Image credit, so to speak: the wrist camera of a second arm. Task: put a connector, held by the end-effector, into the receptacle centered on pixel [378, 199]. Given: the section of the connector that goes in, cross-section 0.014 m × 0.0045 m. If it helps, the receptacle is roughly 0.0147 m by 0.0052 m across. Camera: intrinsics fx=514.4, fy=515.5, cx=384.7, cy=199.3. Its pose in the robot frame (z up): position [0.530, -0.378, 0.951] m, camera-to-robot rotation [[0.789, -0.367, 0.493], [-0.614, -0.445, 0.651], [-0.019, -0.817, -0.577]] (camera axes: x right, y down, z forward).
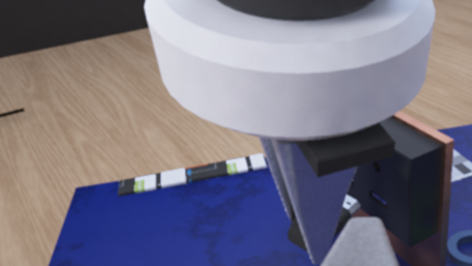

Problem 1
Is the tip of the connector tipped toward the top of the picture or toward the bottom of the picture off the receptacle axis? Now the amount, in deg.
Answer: 13 degrees up
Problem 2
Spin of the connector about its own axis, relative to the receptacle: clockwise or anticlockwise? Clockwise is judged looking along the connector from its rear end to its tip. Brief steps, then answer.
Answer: Across its tip, its midline runs from (336, 192) to (360, 206)
Matched to the receptacle, that would run from (336, 194) to (360, 203)
So it's rolled about 11° clockwise
So: clockwise
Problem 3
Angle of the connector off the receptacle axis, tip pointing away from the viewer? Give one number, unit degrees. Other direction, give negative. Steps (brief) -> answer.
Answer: If it were straight, the connector would be seen about 64° from end-on
It's seen about 51° from end-on
Its rear end leans 64 - 51 = 13° toward the viewer, so its tip points away from the viewer
So: 13
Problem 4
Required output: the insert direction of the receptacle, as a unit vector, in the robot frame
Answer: [1.00, 0.00, 0.00]
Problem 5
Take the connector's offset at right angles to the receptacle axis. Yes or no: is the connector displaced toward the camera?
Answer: Yes
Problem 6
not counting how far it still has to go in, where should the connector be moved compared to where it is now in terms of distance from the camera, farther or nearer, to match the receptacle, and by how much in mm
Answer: farther, 5.0 mm
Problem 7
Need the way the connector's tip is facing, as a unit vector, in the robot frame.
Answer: [0.95, 0.32, 0.02]
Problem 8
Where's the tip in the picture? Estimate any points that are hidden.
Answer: (348, 199)
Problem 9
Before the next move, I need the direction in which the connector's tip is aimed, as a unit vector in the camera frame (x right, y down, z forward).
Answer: [0.55, -0.51, 0.66]
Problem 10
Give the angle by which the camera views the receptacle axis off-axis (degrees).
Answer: 61
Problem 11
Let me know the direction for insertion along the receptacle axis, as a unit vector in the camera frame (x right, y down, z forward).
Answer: [0.79, -0.37, 0.49]
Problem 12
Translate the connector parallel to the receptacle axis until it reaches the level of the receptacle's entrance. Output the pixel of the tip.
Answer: (377, 186)
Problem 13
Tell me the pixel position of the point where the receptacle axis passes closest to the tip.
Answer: (349, 212)
